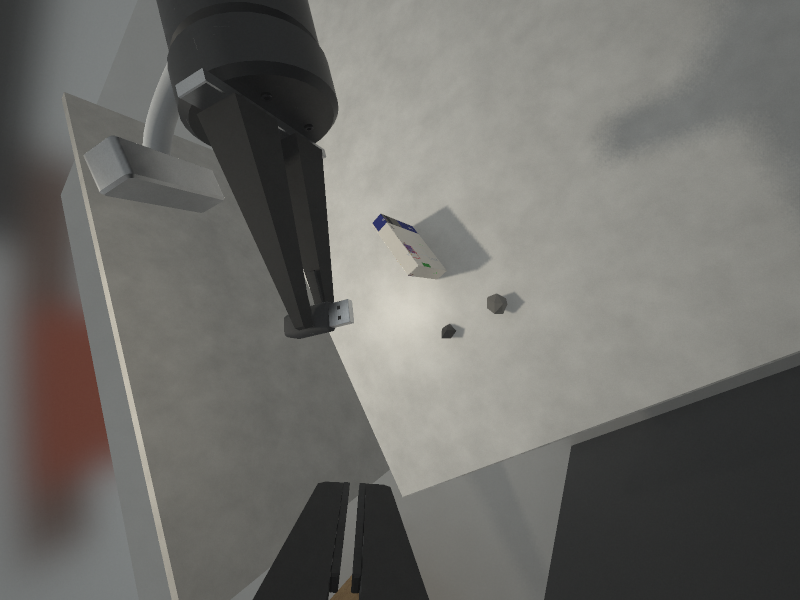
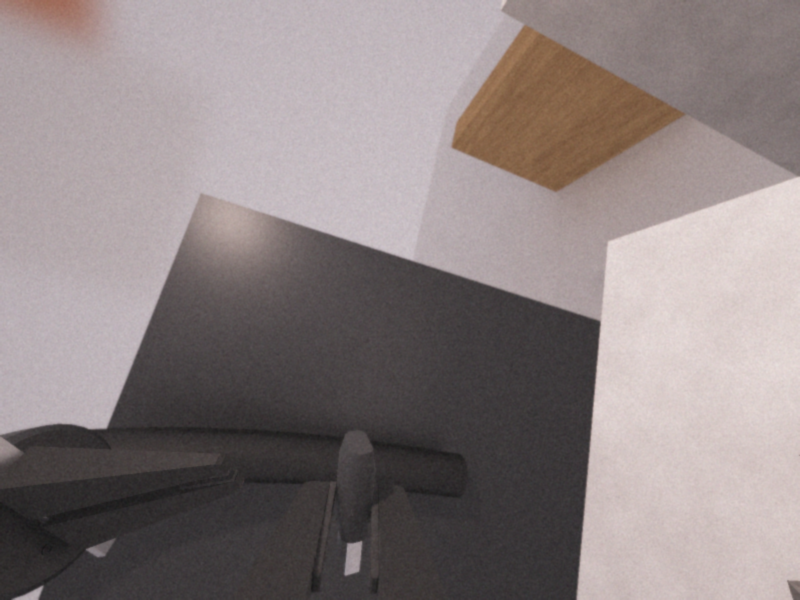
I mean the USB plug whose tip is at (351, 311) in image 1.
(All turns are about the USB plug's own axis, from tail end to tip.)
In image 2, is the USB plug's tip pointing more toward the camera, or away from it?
Away
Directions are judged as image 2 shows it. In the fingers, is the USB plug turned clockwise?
No
